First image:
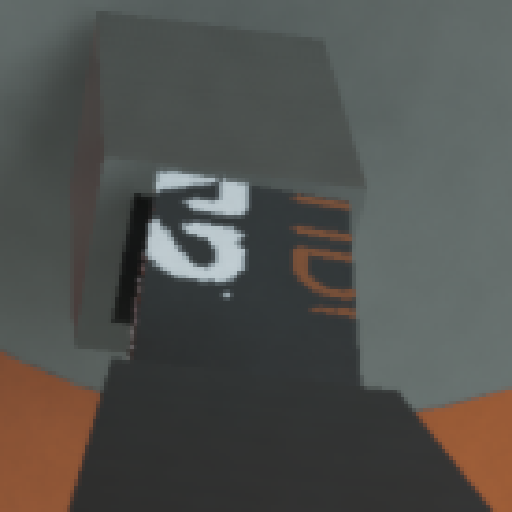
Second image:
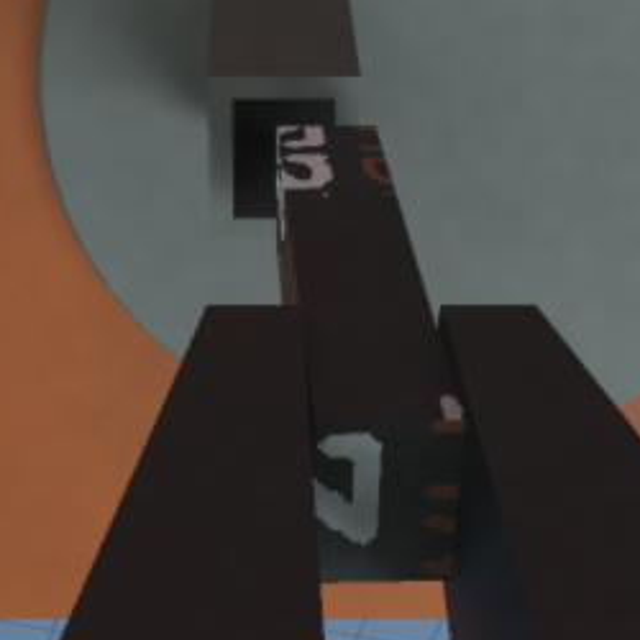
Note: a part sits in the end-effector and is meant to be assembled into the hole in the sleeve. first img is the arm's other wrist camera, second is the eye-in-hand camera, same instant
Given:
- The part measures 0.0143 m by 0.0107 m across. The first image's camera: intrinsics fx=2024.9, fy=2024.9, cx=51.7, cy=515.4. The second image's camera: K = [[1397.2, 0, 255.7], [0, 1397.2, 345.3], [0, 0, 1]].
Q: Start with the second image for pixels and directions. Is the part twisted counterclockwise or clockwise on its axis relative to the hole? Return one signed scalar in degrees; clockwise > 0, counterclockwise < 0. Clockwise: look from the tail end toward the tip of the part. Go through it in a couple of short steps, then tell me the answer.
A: Across its tip, its midline runs from [276, 188] to [373, 187]
Matched to the hole, that would run from [276, 188] to [373, 187]
So it's rolled about 0°
So: 0
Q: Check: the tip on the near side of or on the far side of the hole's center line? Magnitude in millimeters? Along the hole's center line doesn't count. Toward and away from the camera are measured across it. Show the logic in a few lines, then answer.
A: The second image: tip at [324, 187], hole at [282, 160]
The first image: tip at [240, 250], hole at [216, 270]
Let g be the gap along the axis, d the offset away from the second image's camera, and s the offset to the right in the second image
s ≈ 4.5 mm
In the second image it looks 3.2 mm out along the axis: 0.46 g + 0.89 d - 0.03 s = 3.2
In the first image it looks 2.0 mm across the axis (right is positive): 0.97 d + 0.23 s = 2.0
Solving: g = 5.3 mm, d = 1.0 mm
So: Far side, 1.0 mm
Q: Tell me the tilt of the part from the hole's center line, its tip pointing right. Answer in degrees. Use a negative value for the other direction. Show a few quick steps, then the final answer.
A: Tip at [324, 187]
50 mm back along its center line: [371, 430]
If it were straight, that would be at [349, 482]
The difference has a component of 23.5 px right
At about 12.52 px/mm, that's 23.5 / 12.52 = 1.9 mm
Its tail end leans asin(1.9 / 50) = 2° that way, so its tip points left
So: -2
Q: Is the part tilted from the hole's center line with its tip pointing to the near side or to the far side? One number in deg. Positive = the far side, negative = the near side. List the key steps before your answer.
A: If it were straight, the part would be seen about 28° from end-on
It's seen about 23° from end-on
Its tail end leans 28 - 23 = 5° to the near side, so its tip points to the far side
So: 5
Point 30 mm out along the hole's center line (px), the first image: [247, 482]
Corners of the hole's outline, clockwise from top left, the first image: [133, 192], [325, 216], [296, 343], [111, 322]
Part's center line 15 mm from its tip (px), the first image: [236, 341]
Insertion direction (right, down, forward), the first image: [0.00, -0.57, 0.82]
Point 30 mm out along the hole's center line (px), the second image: [287, 304]
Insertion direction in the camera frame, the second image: [0.00, -0.57, 0.82]
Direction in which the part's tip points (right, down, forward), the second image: [-0.03, -0.48, 0.88]
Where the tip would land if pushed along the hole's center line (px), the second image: [323, 165]
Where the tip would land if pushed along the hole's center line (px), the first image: [235, 219]
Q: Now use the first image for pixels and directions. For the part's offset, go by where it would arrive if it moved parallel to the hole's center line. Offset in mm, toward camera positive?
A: 4.1 mm
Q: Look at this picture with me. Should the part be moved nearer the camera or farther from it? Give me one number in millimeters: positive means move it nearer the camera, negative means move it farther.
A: -4.1 mm
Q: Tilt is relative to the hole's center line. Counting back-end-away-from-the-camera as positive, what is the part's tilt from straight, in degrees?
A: -3 degrees
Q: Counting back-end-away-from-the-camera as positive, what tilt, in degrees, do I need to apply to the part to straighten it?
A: 3 degrees
